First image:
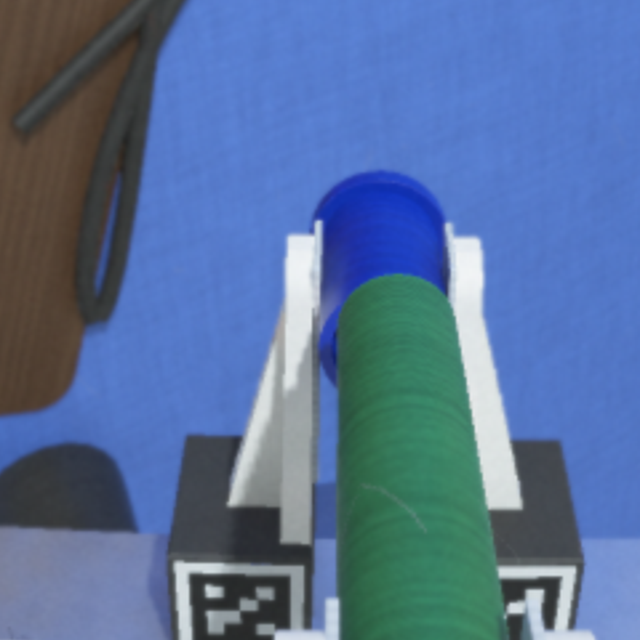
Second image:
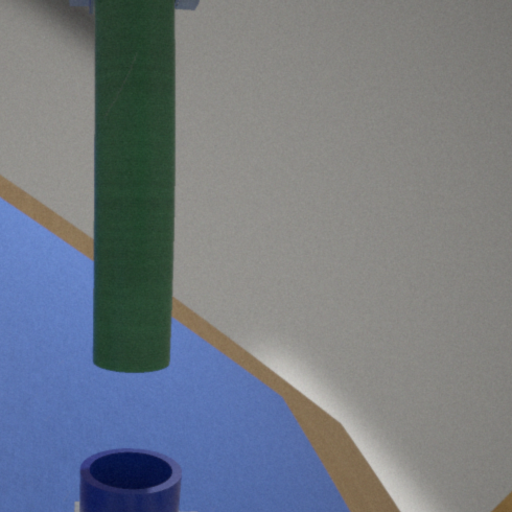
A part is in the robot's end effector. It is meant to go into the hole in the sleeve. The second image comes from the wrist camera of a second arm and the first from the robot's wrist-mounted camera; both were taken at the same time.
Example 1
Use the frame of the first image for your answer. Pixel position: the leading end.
(396, 328)
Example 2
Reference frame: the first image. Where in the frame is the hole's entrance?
(386, 348)
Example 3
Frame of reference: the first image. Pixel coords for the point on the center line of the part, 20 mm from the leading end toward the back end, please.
(405, 436)
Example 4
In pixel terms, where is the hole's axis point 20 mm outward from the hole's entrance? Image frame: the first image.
(392, 446)
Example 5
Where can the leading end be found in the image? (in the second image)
(131, 361)
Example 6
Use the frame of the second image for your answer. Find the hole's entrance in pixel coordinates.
(130, 469)
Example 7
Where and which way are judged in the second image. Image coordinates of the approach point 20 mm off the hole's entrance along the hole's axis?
(135, 326)
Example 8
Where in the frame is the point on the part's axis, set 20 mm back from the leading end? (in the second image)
(134, 221)
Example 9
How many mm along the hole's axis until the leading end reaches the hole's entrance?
12.9 mm
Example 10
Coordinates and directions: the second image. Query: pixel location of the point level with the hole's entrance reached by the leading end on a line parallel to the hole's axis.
(128, 443)
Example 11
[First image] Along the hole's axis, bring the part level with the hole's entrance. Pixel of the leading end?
(392, 272)
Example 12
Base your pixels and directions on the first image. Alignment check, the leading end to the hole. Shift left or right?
Left
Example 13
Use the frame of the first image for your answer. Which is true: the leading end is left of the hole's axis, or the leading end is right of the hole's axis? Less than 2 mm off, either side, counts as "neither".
neither
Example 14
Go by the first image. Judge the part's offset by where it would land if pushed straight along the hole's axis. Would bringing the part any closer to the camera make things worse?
Yes
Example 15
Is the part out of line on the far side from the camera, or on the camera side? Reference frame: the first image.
On the camera side, 8.5 mm.
